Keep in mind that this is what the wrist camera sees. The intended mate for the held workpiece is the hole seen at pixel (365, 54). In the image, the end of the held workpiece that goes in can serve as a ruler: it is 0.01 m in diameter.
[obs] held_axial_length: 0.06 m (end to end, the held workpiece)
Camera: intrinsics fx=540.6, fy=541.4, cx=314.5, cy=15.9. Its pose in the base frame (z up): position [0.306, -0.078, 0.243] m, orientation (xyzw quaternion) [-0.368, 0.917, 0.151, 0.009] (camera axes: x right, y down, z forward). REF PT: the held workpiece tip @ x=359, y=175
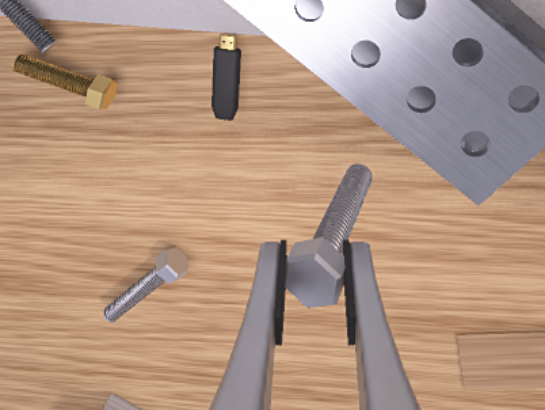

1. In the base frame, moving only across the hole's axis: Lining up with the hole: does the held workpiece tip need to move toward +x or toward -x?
+x
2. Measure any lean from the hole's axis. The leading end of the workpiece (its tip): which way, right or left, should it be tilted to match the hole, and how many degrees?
Left, 10.1°
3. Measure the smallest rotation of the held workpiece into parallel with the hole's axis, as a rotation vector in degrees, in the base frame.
[5, -9, 0]
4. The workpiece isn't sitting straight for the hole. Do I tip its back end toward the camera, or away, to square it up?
Away
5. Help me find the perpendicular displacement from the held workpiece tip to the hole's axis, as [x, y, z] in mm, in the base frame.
[26.8, -29.7, 0.0]
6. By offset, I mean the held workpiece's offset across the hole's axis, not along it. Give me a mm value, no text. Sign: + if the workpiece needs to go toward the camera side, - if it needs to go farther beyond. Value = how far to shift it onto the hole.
39.9
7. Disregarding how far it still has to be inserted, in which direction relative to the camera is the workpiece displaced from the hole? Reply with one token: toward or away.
away
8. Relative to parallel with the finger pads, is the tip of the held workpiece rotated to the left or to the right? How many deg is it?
Right, 17.3°
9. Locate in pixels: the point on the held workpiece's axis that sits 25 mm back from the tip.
x=342, y=212
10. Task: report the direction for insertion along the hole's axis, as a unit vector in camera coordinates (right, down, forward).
[0.13, -0.27, 0.95]
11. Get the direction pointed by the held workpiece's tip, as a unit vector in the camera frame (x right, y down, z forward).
[0.30, -0.21, 0.93]
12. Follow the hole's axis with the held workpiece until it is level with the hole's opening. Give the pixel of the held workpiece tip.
x=362, y=146
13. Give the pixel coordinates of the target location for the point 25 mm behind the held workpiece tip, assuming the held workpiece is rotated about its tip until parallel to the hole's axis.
x=355, y=217
